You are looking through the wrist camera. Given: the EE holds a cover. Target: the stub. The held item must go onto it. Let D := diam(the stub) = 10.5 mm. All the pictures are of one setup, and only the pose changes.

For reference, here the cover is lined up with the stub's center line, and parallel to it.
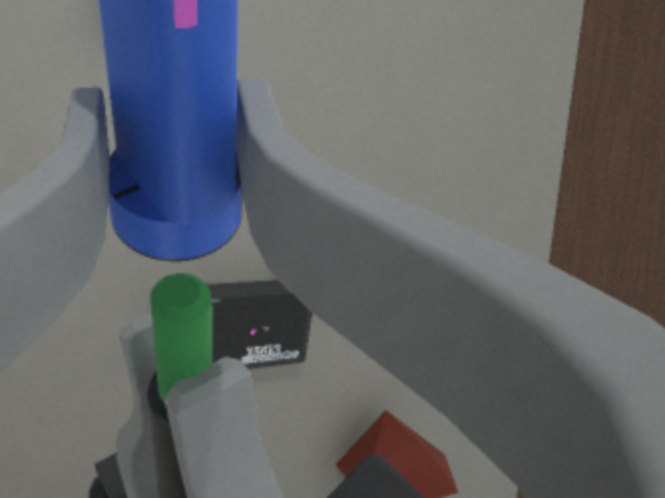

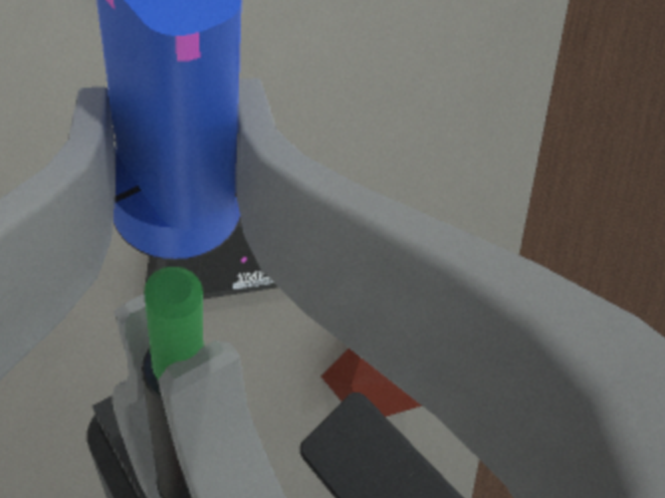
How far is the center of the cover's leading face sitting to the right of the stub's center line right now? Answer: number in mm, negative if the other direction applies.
1
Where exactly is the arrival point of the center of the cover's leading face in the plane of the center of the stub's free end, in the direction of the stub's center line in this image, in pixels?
[179, 283]

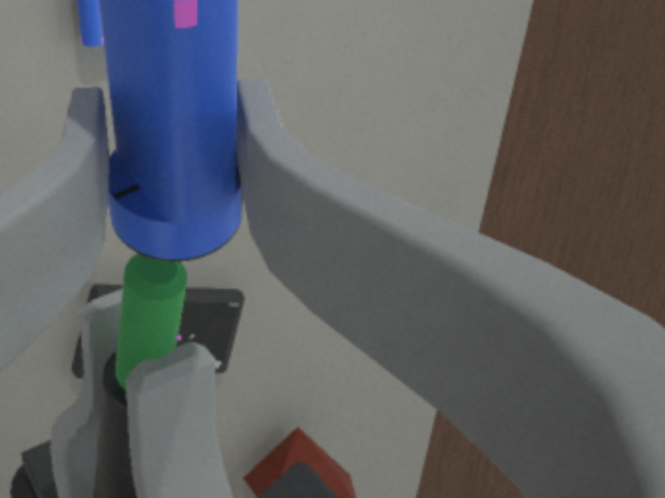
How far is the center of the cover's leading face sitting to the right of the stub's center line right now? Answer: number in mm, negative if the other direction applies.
2
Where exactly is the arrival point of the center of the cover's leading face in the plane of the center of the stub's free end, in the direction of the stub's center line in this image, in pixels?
[168, 265]

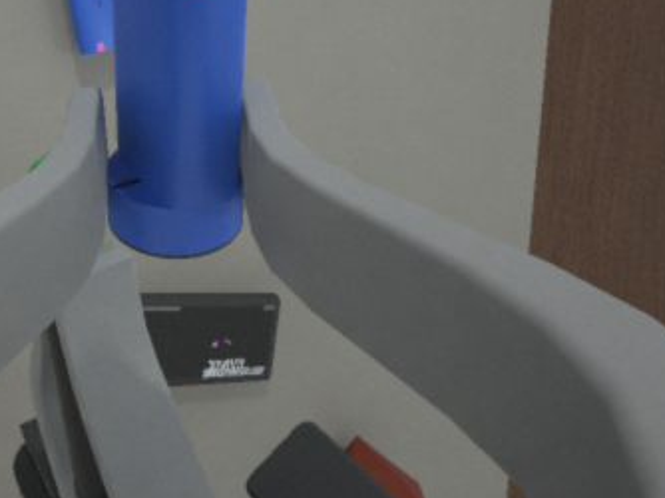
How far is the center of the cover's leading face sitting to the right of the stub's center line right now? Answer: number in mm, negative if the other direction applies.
18
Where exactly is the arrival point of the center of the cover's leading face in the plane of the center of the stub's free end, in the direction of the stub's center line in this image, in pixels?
[175, 233]

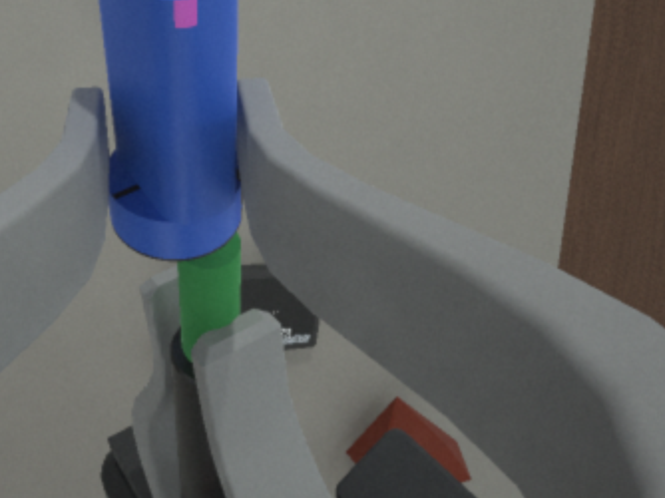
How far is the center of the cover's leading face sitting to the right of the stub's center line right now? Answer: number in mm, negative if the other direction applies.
-5
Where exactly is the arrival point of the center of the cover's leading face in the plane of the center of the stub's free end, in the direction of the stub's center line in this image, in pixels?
[177, 241]

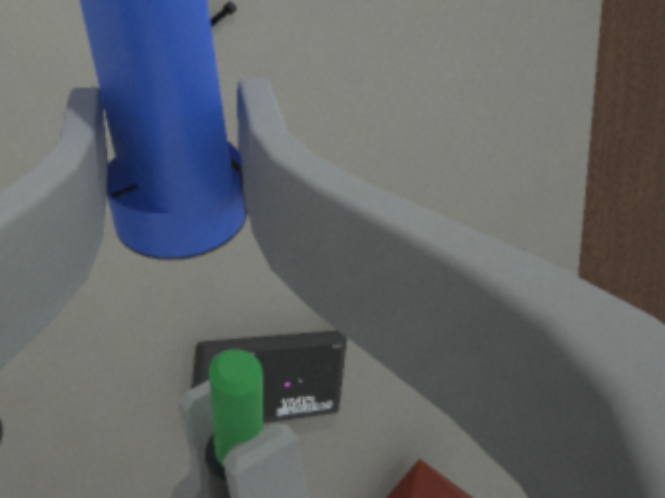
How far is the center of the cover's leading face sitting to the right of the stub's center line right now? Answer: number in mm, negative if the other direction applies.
-7
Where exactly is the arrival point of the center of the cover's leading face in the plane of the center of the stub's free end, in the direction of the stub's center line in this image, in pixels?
[198, 407]

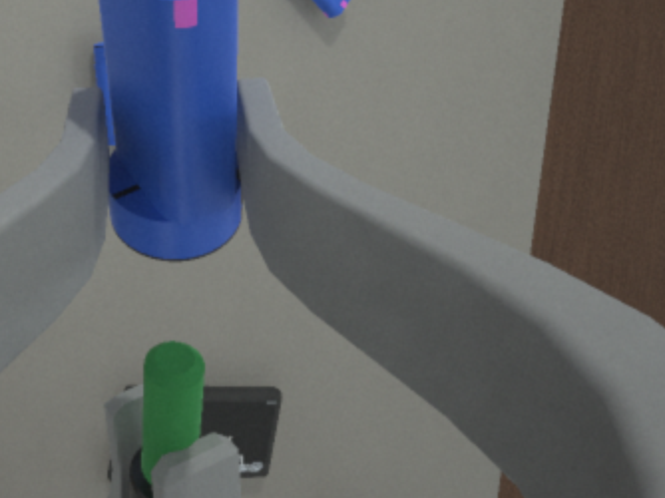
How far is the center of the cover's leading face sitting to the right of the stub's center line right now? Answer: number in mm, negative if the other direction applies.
-1
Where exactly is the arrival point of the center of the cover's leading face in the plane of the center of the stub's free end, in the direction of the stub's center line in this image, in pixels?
[169, 343]

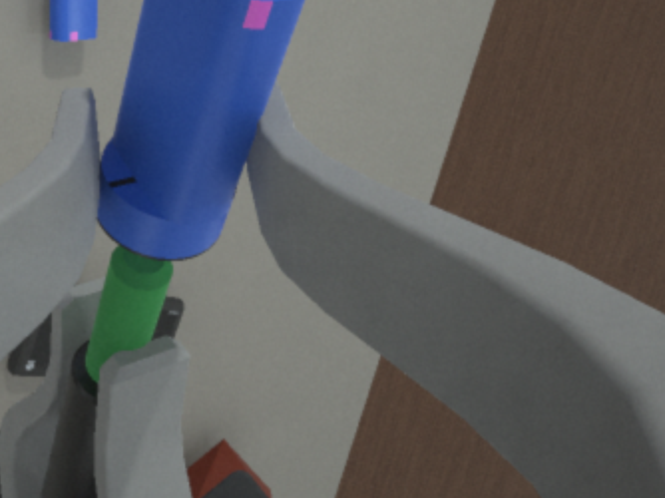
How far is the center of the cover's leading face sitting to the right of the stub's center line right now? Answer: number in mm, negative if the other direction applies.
0
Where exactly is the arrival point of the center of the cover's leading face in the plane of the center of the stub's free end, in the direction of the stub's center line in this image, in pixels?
[144, 256]
